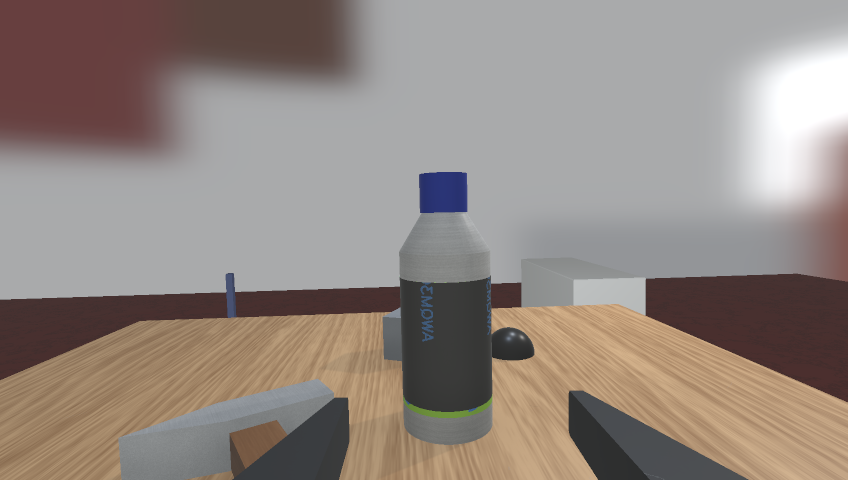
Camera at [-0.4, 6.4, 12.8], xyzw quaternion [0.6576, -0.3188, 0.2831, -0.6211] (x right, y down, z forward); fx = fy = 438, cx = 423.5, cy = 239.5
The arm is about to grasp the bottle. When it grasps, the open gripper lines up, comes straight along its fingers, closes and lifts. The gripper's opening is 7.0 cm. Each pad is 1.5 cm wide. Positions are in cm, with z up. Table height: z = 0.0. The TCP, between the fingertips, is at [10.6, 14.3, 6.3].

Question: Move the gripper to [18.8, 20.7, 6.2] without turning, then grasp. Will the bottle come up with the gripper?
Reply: No.

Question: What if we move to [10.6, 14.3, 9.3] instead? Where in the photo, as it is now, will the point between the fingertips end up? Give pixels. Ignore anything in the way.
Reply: [457, 321]

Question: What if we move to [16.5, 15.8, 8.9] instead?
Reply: [506, 297]

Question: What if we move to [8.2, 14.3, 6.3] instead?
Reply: [409, 447]

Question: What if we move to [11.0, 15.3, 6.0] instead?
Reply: [440, 409]

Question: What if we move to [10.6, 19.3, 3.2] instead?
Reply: [357, 455]

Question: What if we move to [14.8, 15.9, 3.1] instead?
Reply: [487, 440]

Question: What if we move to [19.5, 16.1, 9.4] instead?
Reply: [532, 275]

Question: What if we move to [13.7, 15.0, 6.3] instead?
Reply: [490, 379]
